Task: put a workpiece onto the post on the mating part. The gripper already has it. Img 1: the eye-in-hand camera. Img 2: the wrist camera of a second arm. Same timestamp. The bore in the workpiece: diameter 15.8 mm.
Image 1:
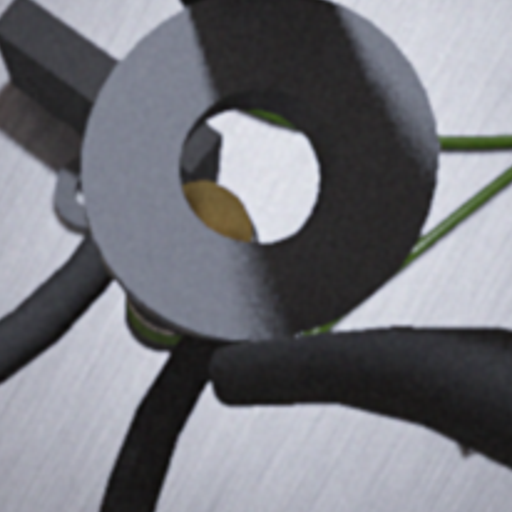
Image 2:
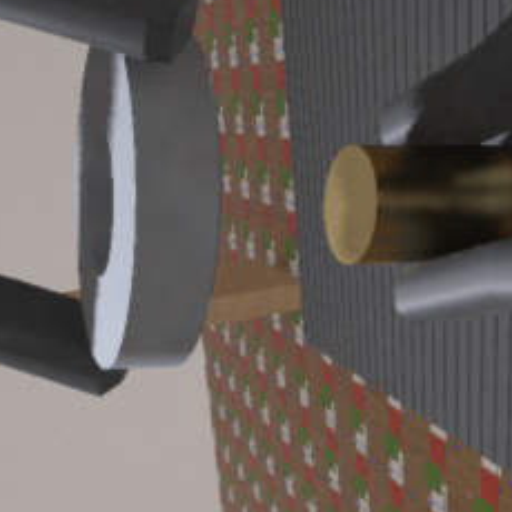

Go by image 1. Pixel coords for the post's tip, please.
x=200, y=231
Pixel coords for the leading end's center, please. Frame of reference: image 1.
x=244, y=181
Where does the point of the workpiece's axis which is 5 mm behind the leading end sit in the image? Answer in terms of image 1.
x=251, y=172
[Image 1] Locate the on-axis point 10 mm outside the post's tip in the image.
x=207, y=217
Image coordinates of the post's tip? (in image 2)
x=348, y=205
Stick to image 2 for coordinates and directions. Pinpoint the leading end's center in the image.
x=172, y=204
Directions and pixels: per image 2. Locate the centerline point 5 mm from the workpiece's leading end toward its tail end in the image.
x=128, y=203
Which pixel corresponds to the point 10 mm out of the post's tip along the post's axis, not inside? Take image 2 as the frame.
x=265, y=206
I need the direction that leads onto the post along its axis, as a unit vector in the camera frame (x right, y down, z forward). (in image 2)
[0.96, -0.08, 0.26]
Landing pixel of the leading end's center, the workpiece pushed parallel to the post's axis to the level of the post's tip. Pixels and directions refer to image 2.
x=333, y=202
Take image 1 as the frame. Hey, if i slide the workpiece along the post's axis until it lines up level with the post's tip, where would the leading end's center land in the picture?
x=227, y=213
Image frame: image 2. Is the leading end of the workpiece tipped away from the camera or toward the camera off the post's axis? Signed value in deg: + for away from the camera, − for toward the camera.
0
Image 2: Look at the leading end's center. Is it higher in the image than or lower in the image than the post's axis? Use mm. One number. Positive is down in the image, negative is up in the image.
0
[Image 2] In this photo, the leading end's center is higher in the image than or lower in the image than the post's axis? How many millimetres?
0 mm
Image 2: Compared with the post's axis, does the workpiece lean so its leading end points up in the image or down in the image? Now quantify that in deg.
Down, 2°
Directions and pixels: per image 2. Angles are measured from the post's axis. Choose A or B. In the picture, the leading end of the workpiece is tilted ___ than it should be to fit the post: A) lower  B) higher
A
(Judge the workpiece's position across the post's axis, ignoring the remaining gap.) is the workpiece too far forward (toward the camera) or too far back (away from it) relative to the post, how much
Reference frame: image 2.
too far back, 4 mm
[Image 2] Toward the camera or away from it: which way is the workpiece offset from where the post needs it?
Away
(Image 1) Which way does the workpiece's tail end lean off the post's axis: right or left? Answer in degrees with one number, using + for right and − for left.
2
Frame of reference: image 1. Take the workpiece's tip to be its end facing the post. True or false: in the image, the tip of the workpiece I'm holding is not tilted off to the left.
False
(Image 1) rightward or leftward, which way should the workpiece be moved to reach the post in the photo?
leftward
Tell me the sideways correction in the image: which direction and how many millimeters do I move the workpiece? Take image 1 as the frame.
Left, 3 mm
